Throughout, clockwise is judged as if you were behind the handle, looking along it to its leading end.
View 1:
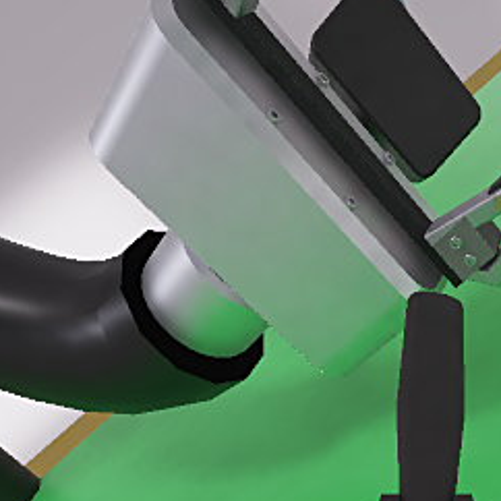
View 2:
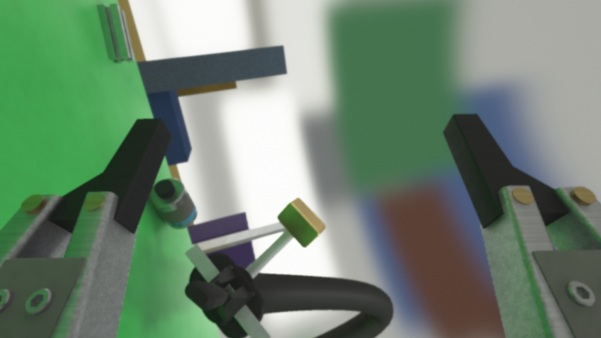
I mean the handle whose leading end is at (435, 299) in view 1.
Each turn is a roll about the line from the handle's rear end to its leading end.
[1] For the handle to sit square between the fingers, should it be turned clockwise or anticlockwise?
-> anticlockwise
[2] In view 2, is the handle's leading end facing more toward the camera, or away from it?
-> toward
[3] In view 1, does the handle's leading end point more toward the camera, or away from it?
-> away
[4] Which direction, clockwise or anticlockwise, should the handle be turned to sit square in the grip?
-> anticlockwise
